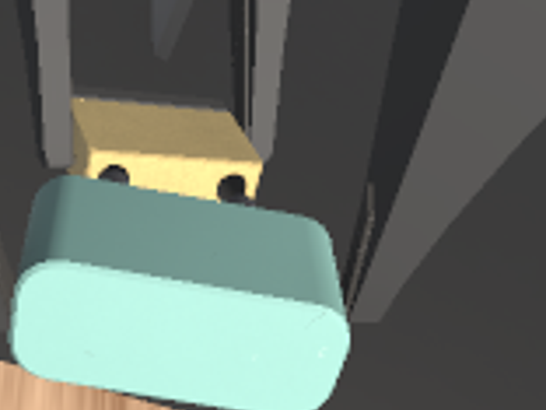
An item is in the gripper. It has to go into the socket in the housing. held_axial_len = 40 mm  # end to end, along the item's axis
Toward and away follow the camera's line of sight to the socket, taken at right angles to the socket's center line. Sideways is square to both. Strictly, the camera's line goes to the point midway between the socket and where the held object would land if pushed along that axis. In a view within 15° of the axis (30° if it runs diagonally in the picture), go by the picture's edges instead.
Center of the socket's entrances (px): (173, 184)
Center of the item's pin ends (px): (178, 194)
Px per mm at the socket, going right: 6.8
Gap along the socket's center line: 3 mm
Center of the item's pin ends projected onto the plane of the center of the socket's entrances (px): (173, 184)
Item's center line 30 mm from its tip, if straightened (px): (237, 308)

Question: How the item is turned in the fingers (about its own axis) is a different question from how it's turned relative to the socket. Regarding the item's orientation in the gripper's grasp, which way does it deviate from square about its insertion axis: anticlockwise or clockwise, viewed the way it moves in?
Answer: Clockwise

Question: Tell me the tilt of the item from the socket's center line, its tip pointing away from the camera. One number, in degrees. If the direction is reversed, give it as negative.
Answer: 9

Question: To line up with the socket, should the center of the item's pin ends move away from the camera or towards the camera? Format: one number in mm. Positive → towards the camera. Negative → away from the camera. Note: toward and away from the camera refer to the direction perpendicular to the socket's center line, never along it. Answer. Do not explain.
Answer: 0

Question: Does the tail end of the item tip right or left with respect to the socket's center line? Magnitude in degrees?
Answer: Left, 12°

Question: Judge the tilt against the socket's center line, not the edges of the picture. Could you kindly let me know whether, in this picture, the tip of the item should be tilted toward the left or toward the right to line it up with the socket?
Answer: The tip should be tilted toward the left.

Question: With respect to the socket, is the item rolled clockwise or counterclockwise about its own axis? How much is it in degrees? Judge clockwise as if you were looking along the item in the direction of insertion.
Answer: Counterclockwise, 1°

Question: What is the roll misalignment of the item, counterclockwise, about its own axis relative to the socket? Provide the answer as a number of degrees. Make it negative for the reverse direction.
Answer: 1

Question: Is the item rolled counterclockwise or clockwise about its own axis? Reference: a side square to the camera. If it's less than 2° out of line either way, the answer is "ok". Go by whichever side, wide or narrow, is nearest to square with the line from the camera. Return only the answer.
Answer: Clockwise
